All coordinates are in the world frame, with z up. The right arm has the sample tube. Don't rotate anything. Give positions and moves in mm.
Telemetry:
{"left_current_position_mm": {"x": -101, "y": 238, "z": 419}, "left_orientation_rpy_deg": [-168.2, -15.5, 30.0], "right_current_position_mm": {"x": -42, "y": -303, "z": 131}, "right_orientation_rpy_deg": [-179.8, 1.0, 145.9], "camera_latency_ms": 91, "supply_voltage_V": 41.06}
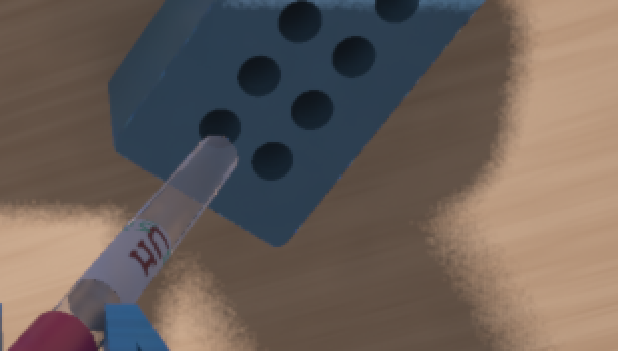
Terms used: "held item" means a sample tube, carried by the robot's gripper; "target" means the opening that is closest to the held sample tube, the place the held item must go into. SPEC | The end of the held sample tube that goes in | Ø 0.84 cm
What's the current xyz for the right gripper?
{"x": -42, "y": -303, "z": 131}
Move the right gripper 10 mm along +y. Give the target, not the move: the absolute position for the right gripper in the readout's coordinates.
{"x": -42, "y": -293, "z": 131}
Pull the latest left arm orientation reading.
[-168.2, -15.5, 30.0]
